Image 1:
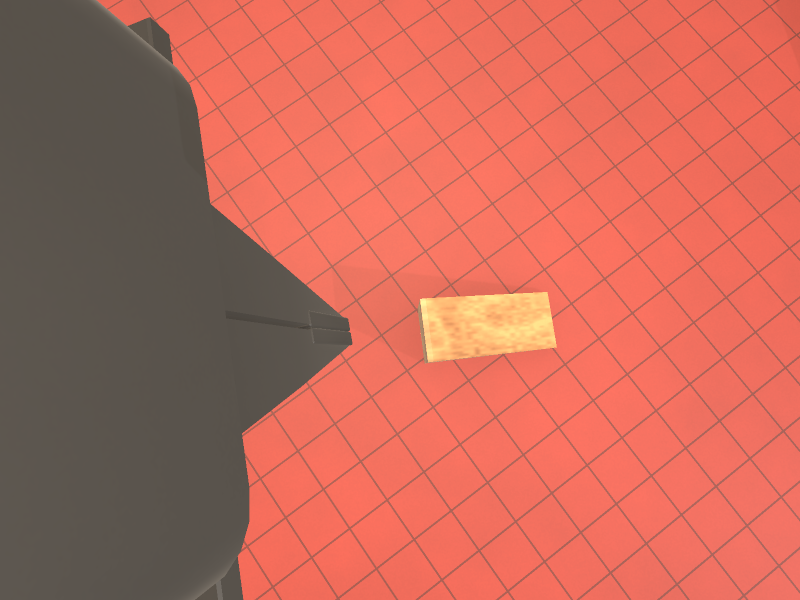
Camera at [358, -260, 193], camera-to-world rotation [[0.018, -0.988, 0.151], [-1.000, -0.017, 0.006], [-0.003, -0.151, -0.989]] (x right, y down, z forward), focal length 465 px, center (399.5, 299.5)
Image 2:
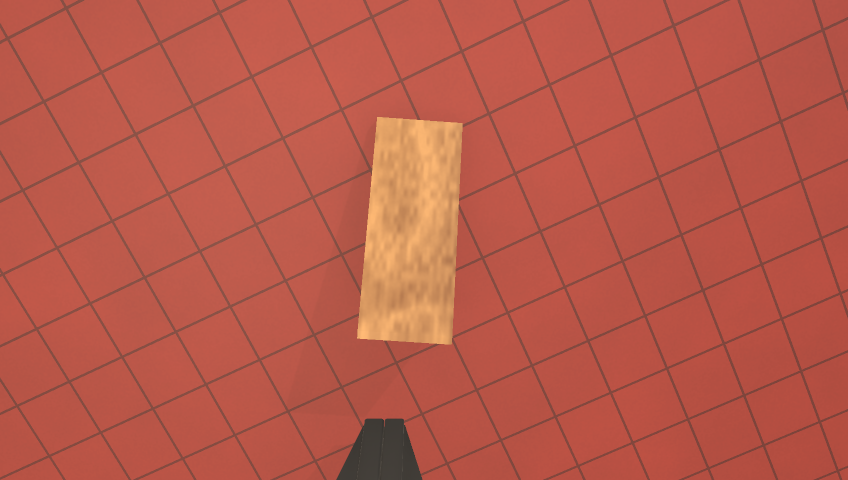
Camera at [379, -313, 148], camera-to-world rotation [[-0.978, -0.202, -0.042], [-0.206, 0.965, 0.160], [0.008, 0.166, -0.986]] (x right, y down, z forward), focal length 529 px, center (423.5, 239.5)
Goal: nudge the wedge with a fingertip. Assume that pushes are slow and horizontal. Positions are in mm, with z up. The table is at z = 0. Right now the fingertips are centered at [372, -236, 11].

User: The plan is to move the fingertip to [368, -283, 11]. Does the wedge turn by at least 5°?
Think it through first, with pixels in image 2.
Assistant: The push goes from [384, 429] to [436, 269].
In image 2, it goes mostly up.
The center of mass is at [411, 248].
The push's line passes right of the center of mass.
Pushing up, right of the center of mass, turns it counterclockwise.
Answer: Yes
